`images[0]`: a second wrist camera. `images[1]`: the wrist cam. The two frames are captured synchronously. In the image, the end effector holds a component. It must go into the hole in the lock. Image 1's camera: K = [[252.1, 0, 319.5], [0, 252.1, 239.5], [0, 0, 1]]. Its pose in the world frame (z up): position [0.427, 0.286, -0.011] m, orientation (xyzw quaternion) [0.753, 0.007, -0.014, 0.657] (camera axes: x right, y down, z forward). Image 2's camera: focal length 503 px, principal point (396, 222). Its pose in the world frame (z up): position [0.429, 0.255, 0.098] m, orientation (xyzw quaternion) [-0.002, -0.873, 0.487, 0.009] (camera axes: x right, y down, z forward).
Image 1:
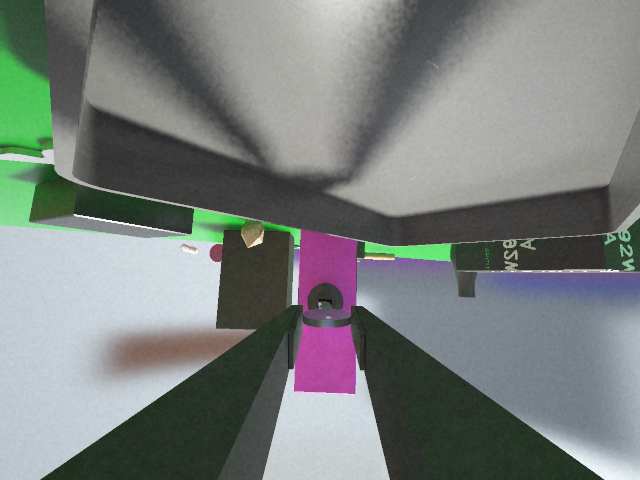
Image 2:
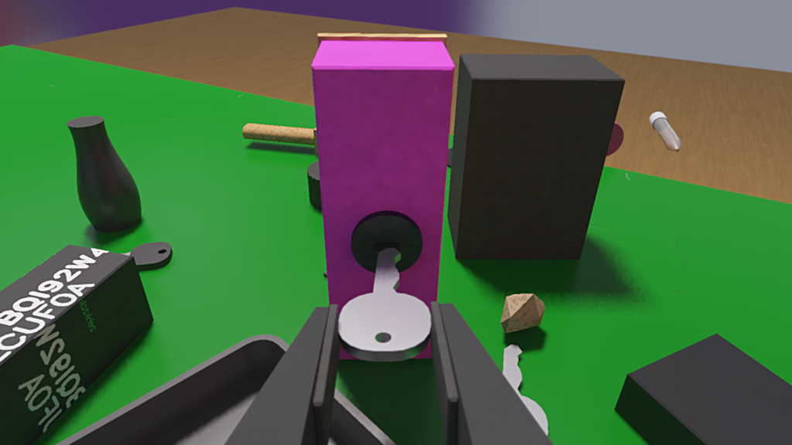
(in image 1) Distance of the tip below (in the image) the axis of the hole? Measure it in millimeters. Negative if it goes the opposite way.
0.6
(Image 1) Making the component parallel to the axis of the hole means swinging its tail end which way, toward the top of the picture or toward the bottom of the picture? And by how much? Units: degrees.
4° up
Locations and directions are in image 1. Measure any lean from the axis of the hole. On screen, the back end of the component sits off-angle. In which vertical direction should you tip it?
Up
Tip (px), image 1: (323, 303)
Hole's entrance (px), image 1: (325, 301)
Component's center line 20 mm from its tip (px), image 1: (325, 310)
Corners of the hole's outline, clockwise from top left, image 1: (318, 299), (331, 299), (331, 304), (318, 303)
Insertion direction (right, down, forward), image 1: [0.03, 0.14, 0.99]
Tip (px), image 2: (391, 251)
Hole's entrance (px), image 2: (386, 246)
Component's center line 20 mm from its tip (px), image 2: (388, 287)
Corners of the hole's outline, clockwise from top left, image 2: (373, 242), (399, 242), (399, 250), (373, 250)
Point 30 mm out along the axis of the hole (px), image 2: (388, 309)
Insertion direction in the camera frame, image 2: [-0.03, -0.53, 0.85]
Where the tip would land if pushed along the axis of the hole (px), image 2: (390, 244)
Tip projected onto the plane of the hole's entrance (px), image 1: (323, 302)
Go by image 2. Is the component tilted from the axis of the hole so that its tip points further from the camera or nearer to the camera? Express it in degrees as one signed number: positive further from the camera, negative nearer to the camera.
4
